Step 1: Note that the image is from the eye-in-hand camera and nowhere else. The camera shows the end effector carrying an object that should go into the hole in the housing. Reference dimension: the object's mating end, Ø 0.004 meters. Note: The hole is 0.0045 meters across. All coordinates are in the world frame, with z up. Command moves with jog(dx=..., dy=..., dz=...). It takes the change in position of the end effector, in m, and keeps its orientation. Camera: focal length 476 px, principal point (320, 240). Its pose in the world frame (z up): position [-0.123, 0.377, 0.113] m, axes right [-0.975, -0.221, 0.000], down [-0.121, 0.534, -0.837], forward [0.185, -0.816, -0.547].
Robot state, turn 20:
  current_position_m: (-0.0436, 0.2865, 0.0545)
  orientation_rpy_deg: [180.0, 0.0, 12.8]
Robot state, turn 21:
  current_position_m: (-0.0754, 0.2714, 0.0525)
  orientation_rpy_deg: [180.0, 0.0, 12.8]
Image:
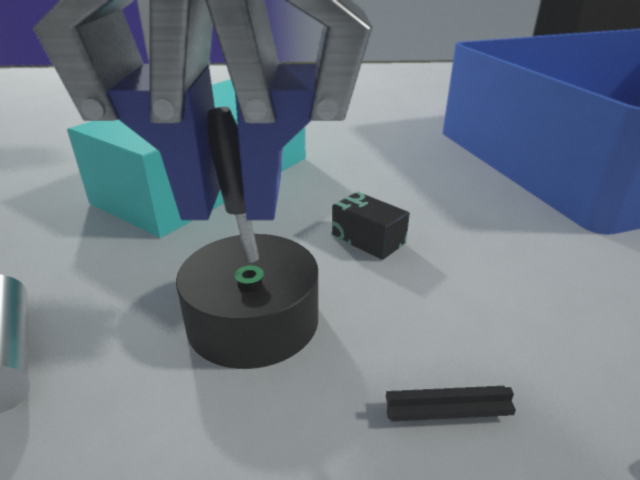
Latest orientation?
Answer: [180.0, 0.0, 12.8]
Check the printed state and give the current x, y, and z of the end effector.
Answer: (-0.0754, 0.2714, 0.0525)
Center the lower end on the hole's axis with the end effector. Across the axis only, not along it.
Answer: jog(dx=0.0014, dy=0.0005, dz=0.0000)
